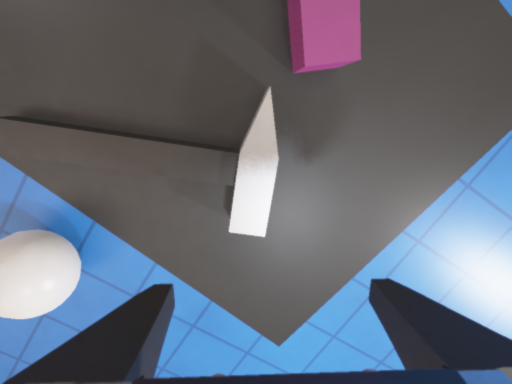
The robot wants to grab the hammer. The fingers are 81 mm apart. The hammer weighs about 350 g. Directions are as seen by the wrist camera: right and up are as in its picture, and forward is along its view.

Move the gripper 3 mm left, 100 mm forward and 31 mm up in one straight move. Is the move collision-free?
No

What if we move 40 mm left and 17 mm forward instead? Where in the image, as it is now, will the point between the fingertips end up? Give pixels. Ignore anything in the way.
(185, 279)

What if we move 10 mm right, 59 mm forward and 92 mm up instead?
(283, 108)
